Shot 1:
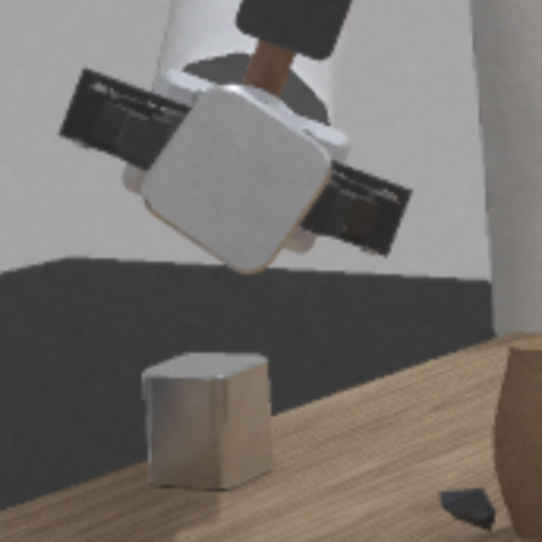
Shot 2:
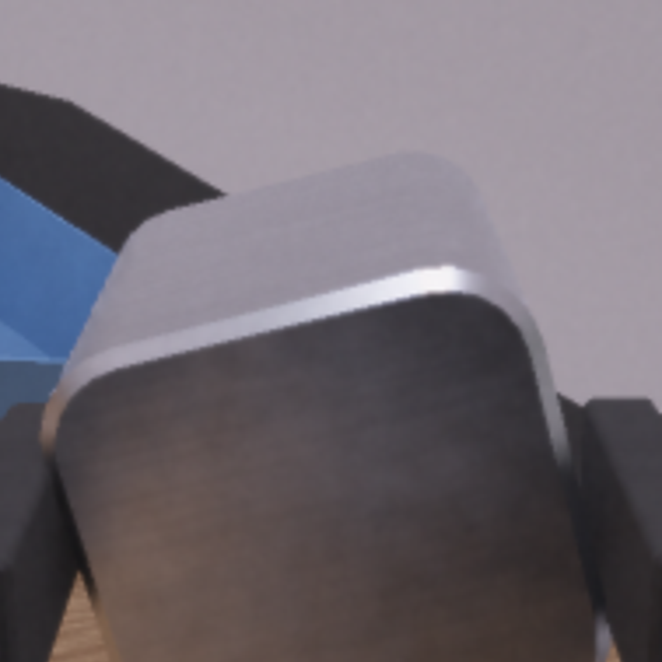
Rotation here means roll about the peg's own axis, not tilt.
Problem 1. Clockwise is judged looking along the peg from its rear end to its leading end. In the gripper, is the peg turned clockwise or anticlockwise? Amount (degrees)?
Anticlockwise, 14.1°
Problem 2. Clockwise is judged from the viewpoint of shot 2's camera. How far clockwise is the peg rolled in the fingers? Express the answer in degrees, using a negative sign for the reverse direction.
-14.1
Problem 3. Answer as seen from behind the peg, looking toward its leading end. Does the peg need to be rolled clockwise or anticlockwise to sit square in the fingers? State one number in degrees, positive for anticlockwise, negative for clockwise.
-14.1
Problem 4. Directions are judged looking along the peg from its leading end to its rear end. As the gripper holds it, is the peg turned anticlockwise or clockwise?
Clockwise
